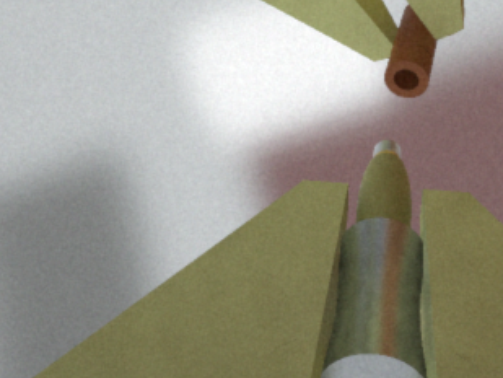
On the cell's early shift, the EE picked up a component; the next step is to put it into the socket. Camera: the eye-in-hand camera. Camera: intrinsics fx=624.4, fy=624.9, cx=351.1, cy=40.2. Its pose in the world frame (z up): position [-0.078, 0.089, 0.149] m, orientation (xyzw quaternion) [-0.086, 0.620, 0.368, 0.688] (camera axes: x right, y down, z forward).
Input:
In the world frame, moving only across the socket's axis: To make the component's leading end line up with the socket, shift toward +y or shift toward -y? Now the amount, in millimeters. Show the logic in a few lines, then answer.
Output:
Move to the right ≈ 0.1 mm, along [-0.27, 0.50, -0.82]
Move away from the viewer ≈ 1.2 mm, along [-0.04, 0.85, 0.53]
y: 0.1 × 0.5 + 1.2 × 0.85 = 1.1 mm
Final answer: +y, 1.1 mm

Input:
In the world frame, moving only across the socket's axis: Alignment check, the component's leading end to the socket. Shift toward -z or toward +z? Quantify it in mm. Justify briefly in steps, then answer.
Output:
Move to the right ≈ 0.1 mm, along [-0.27, 0.50, -0.82]
Move away from the viewer ≈ 1.2 mm, along [-0.04, 0.85, 0.53]
z: 0.1 × -0.82 + 1.2 × 0.53 = 0.6 mm
Final answer: +z, 0.6 mm

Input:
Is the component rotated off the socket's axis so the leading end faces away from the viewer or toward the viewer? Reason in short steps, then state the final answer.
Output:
If it were straight, the component would be seen about 44° from end-on
It's seen about 33° from end-on
Its back end leans 44 - 33 = 11° toward the viewer, so its leading end points away from the viewer
Final answer: Away

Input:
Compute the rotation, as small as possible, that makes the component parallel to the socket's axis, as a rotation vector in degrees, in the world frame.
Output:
[-3, 11, -7]

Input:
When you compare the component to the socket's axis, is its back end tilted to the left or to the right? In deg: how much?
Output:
Right, 6°

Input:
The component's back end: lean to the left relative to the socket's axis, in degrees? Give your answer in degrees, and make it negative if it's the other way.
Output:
-6

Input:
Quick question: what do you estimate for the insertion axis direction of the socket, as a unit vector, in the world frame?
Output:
[0.96, 0.17, -0.21]

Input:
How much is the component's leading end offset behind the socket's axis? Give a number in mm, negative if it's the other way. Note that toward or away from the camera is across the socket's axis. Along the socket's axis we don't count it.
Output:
-1.2

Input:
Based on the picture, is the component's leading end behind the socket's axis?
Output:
No

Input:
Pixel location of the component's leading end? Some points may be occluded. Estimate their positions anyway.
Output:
(387, 151)

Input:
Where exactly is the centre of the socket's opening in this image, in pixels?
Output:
(406, 79)

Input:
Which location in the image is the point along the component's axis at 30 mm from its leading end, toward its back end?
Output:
(379, 290)

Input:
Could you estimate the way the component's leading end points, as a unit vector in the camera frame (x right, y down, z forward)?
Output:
[0.09, -0.38, 0.92]

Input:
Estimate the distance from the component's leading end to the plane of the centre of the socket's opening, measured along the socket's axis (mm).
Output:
21.1 mm

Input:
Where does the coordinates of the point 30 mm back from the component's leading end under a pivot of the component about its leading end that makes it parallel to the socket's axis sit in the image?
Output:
(344, 318)

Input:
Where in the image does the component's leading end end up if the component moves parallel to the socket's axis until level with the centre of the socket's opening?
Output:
(407, 75)

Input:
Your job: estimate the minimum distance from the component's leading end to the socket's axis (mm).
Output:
1.2 mm
